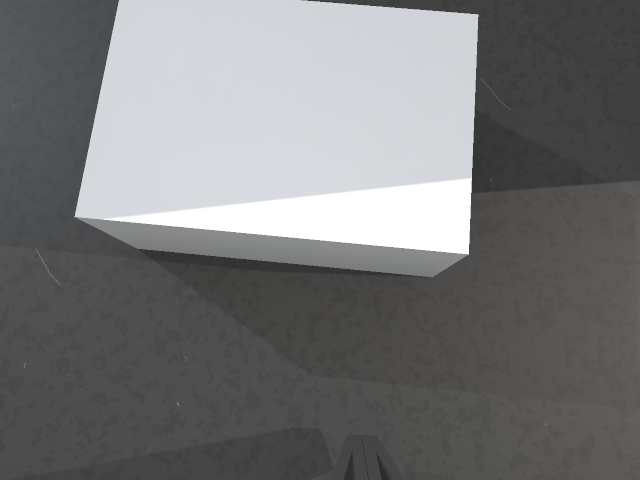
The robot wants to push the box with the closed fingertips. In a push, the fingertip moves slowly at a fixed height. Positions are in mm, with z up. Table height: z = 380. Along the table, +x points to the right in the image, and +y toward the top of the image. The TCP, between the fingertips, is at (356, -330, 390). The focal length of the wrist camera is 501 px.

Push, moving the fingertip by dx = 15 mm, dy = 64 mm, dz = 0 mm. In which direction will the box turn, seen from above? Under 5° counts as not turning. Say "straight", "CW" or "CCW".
CCW
